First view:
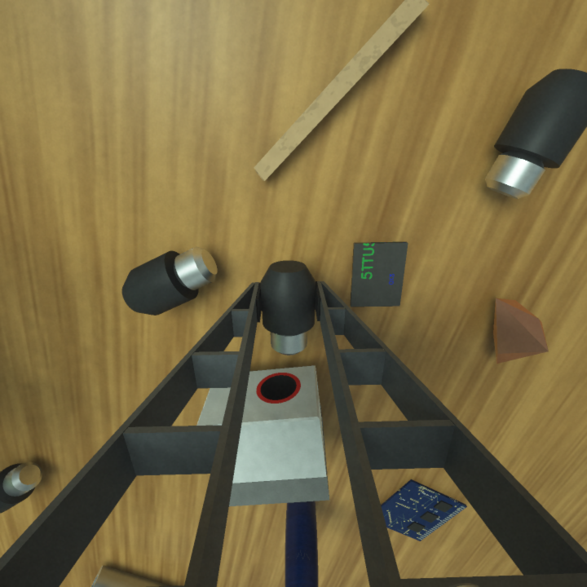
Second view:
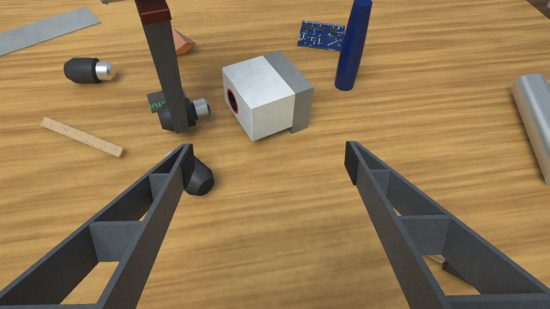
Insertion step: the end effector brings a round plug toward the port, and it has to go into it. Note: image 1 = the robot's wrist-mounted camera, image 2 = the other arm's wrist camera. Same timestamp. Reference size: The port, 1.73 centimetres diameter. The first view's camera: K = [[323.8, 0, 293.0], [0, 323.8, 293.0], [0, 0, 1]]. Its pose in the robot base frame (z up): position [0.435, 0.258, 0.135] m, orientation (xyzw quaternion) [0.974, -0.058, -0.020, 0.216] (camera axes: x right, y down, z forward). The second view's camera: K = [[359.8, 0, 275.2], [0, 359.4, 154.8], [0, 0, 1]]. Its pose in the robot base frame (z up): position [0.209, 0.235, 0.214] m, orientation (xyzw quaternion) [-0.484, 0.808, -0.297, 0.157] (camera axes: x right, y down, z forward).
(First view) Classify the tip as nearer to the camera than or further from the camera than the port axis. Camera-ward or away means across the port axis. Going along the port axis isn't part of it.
Further
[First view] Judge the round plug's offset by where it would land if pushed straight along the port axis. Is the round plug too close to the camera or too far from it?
Too far
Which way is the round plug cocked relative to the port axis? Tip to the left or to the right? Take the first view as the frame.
Left
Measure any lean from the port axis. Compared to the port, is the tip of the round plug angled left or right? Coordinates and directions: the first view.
Left.
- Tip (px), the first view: (289, 347)
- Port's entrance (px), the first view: (278, 387)
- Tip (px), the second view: (209, 107)
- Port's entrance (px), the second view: (232, 101)
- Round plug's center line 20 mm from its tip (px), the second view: (184, 113)
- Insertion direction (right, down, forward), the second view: [0.88, -0.35, 0.33]
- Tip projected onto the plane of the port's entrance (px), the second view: (229, 100)
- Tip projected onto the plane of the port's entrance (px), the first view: (293, 378)
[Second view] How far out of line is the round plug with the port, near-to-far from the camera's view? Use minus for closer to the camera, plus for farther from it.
+8.8 mm
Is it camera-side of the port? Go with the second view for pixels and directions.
No.
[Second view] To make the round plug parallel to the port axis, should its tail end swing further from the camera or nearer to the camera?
Nearer
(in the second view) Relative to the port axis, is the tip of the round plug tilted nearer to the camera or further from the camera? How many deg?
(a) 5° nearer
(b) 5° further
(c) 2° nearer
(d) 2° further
a
